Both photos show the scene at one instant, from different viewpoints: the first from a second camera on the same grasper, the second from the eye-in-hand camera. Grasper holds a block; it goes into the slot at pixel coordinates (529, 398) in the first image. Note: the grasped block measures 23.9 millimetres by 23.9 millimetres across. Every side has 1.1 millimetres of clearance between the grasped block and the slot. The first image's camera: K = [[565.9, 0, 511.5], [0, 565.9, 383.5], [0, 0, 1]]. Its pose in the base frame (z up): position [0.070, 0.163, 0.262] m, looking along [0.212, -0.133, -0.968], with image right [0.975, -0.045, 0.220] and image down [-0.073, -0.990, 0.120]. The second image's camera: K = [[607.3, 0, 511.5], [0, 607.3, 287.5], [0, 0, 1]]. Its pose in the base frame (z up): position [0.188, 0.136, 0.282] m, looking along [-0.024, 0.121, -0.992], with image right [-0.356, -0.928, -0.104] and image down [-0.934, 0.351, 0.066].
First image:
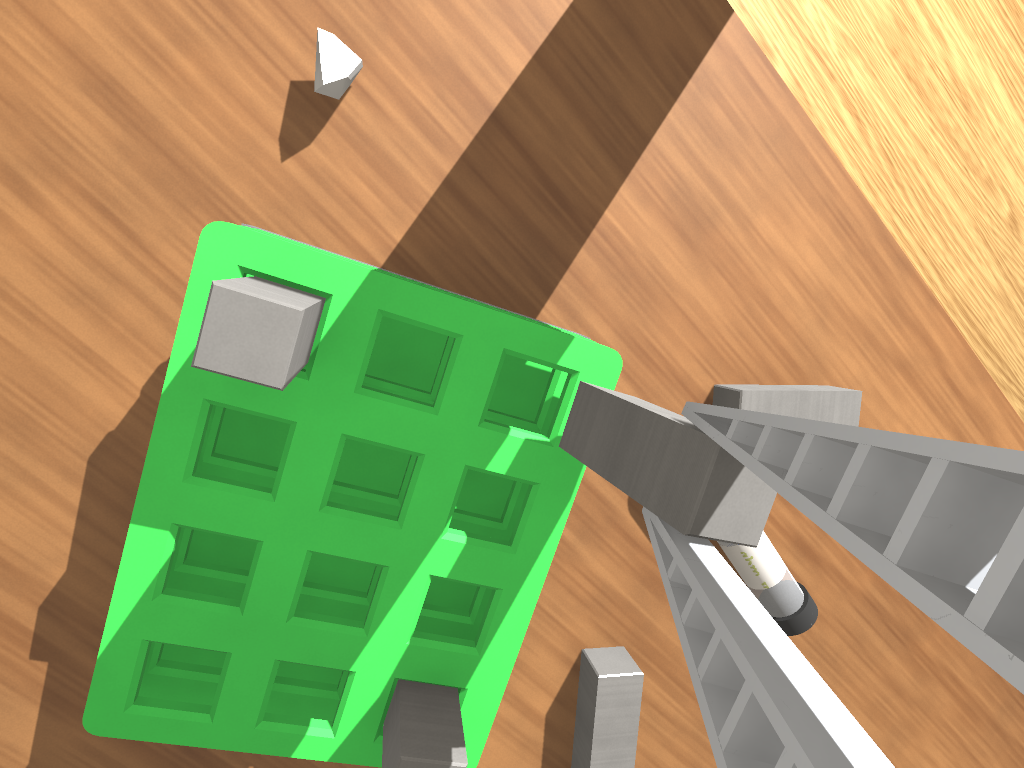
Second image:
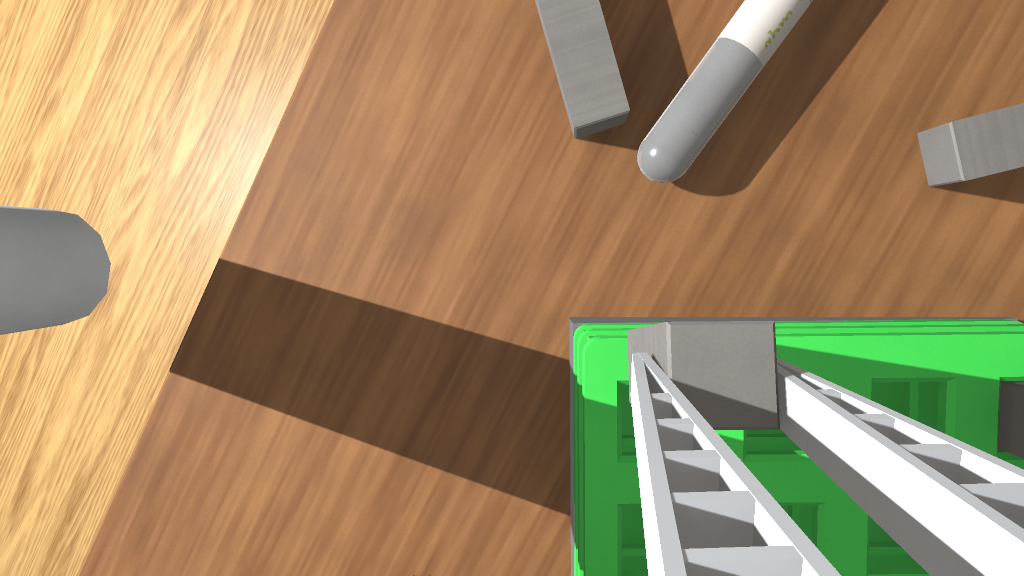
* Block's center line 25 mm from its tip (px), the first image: (636, 441)
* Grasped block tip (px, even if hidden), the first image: (596, 420)
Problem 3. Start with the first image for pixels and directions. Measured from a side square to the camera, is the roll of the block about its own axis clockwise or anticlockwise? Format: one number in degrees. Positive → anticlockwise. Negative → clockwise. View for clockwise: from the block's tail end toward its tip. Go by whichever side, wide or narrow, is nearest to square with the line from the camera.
11
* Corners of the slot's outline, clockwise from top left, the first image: (507, 354), (573, 375), (550, 440), (484, 422)
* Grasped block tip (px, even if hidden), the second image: (664, 365)
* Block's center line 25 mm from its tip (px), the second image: (679, 368)
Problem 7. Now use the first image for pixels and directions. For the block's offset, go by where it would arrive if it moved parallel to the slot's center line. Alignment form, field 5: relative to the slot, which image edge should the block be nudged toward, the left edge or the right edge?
Left edge
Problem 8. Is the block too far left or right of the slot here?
right
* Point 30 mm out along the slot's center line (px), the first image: (550, 421)
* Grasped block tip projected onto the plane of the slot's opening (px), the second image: (655, 359)
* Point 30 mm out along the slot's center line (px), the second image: (681, 449)
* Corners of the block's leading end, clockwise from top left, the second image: (629, 332), (696, 332), (699, 399), (631, 399)
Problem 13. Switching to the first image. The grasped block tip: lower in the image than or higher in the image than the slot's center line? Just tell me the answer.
Lower
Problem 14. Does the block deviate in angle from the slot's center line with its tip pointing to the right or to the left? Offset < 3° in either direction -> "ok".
Left
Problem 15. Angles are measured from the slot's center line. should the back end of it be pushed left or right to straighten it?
left
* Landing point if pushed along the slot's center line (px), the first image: (586, 411)
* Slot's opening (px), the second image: (659, 421)
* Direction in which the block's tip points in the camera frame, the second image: [0.06, 0.10, 0.99]
